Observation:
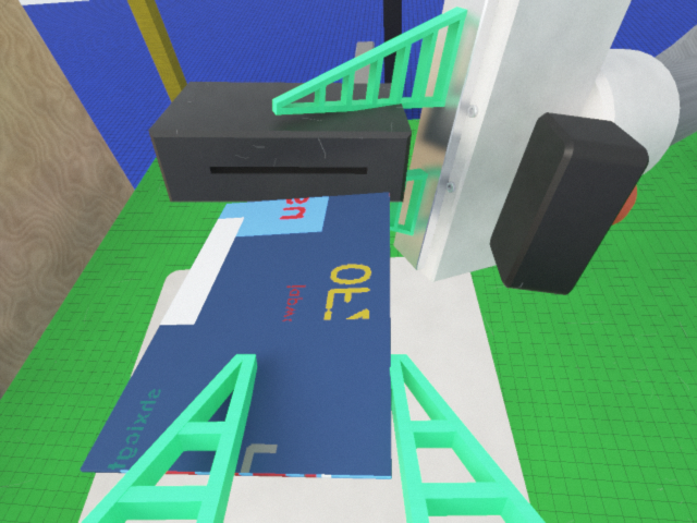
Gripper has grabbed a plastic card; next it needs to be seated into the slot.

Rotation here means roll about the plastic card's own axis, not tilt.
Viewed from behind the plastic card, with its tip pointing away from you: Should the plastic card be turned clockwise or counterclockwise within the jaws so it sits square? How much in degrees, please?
clockwise, 8.2 deg
